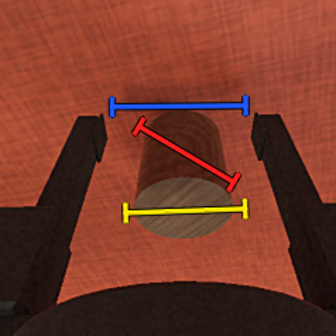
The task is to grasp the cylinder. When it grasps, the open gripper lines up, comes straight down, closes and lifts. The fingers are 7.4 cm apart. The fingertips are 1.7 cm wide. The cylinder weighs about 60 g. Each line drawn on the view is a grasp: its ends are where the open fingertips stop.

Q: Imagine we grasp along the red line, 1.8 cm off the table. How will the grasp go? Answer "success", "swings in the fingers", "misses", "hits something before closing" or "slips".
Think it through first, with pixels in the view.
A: Open fingertips: (139, 126) and (233, 182)
Way in: clear.
The fingers overlap it by 3.2 cm from their tips.
Width at the pads: 5.0 cm
Once gripped, the pads press on it head-on.
Weight: about 60 g
Center of mass: (182, 171), 0.7 cm horizontally from the middle of where it's gripped
The pads can hold that.
Answer: success
